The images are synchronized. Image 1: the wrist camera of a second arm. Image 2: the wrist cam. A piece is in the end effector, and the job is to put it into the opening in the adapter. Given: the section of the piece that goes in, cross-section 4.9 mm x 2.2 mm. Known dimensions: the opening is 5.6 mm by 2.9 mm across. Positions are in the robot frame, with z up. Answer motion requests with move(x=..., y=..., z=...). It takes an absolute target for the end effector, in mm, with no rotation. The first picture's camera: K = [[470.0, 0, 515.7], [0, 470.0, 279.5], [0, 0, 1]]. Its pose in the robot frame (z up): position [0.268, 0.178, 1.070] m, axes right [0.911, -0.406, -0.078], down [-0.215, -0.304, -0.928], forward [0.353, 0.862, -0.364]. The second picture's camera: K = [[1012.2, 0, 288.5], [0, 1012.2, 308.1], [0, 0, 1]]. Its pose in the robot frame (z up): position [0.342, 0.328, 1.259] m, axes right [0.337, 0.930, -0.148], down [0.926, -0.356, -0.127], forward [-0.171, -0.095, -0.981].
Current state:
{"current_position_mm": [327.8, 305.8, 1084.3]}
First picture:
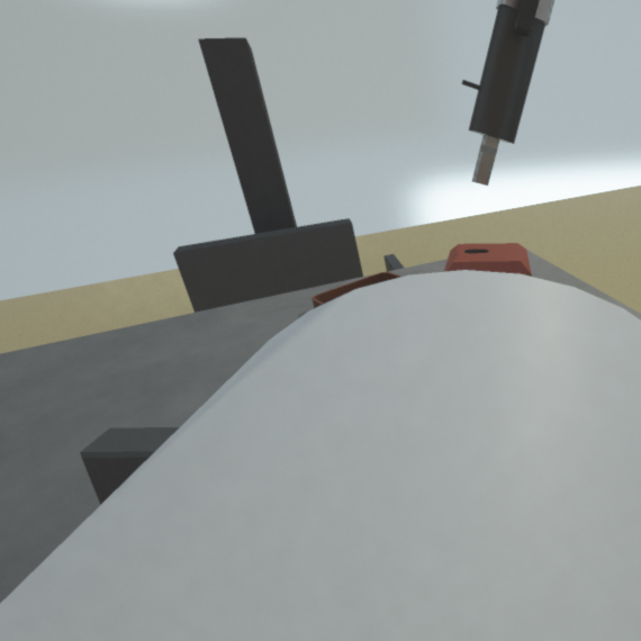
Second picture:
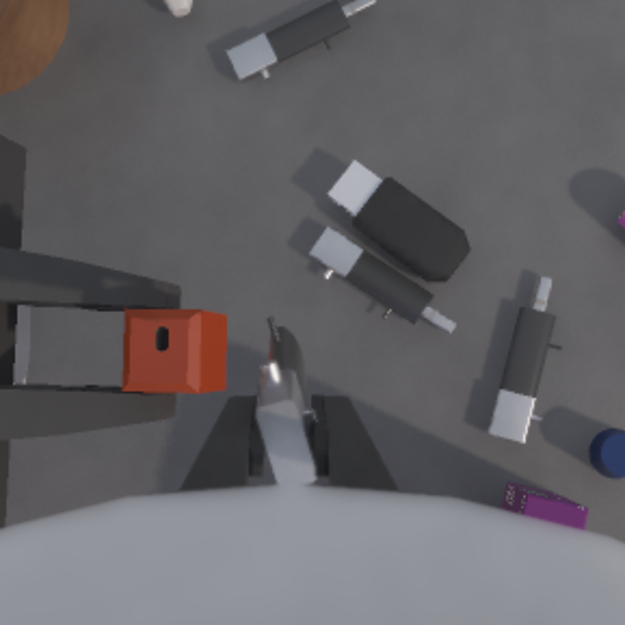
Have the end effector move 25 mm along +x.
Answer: move(x=352.8, y=305.8, z=1084.3)
